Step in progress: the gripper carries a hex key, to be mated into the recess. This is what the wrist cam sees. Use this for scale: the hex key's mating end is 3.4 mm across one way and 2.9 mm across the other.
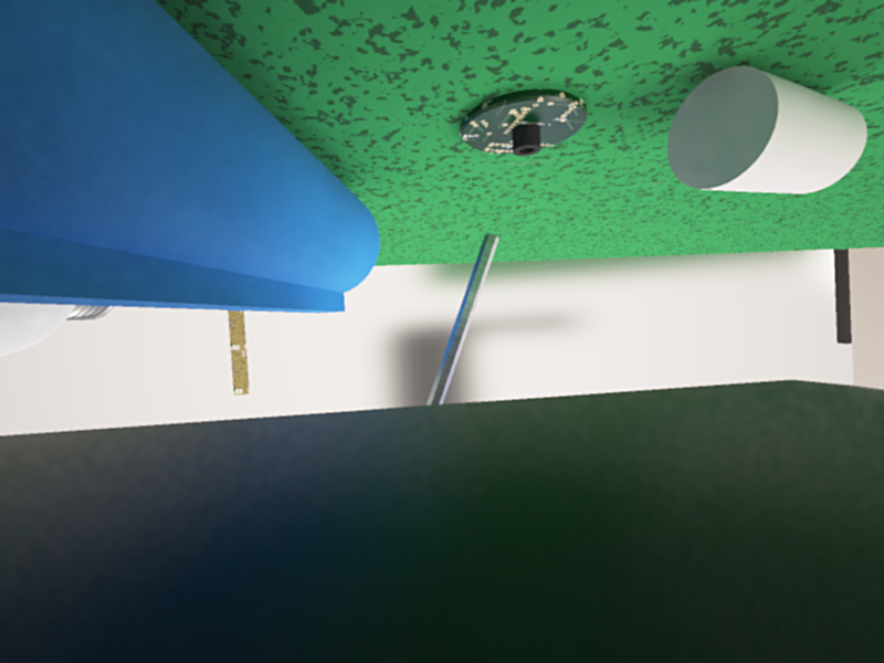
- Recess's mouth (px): (526,150)
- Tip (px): (492,235)
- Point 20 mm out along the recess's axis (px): (531,234)
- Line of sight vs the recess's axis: 70 degrees
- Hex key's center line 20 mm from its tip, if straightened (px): (497,322)
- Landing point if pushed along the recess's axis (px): (487,145)
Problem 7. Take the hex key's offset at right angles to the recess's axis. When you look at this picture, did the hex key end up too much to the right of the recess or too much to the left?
left
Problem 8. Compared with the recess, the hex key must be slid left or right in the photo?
Right
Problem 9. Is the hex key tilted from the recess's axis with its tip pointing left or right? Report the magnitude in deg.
21 degrees right
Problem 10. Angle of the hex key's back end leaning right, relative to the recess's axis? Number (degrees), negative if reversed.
-21
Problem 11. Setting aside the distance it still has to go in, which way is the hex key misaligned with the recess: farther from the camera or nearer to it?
Nearer
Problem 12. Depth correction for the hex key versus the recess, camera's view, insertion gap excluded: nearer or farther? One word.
farther
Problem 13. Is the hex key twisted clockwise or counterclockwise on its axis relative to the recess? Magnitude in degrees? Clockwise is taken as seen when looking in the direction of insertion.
Unclear from this view: somewhere between 16 degrees clockwise and 19 degrees counterclockwise. I'd look again from closer, or from another side.
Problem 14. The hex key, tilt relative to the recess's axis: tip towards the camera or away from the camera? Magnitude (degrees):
9 degrees away
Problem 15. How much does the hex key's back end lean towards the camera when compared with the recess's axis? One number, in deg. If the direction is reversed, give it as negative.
9
